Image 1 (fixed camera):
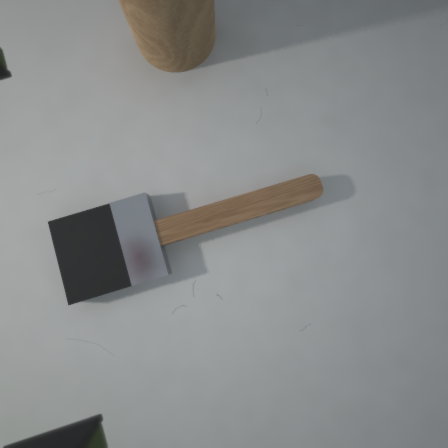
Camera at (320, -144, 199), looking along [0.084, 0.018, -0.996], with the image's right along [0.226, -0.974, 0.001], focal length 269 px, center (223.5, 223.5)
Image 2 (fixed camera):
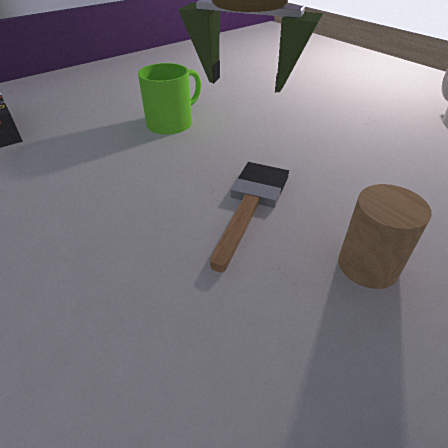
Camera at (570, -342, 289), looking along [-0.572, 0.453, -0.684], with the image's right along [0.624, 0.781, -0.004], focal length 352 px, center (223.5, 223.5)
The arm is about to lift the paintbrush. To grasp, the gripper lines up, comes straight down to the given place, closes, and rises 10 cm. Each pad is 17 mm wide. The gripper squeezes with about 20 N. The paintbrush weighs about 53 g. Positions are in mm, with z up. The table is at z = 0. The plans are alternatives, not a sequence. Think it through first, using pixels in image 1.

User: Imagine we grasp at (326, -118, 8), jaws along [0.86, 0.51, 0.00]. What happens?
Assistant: Open fingertips: (176, 190) and (201, 273)
Their height above the table: 8 mm
Way in: clear.
The fingers overlap it by 4 mm from their tips.
Width at the pads: 18 mm
Once gripped, the pads press on it head-on.
Weight: about 53 g
Center of mass: (158, 233), 21 mm horizontally from the middle of where it's gripped
The pads can hold that.
Answer: It's held firmly, and lifts cleanly.

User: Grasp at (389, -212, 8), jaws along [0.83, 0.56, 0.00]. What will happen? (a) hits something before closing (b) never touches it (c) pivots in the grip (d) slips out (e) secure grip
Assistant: Open fingertips: (319, 136) and (352, 215)
Their height above the table: 8 mm
Way in: clear.
Between the pads: nothing. They close 5 mm to the side of it.
Answer: b

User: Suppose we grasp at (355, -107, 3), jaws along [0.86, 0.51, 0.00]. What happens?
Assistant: Open fingertips: (172, 151) and (197, 230)
Their height above the table: 3 mm
Way in: a finger hits the paintbrush at (185, 234).
Answer: A finger hits the paintbrush on the way in.

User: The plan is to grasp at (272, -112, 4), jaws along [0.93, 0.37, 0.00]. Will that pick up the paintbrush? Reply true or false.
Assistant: Open fingertips: (158, 259) and (170, 347)
Their height above the table: 4 mm
Way in: a finger hits the paintbrush at (143, 260).
Answer: false

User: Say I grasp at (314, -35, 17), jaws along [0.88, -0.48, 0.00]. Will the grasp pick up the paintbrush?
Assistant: Open fingertips: (32, 254) and (96, 186)
Their height above the table: 17 mm
Way in: clear.
Between the pads: nothing. They close 5 mm short of it.
Answer: No
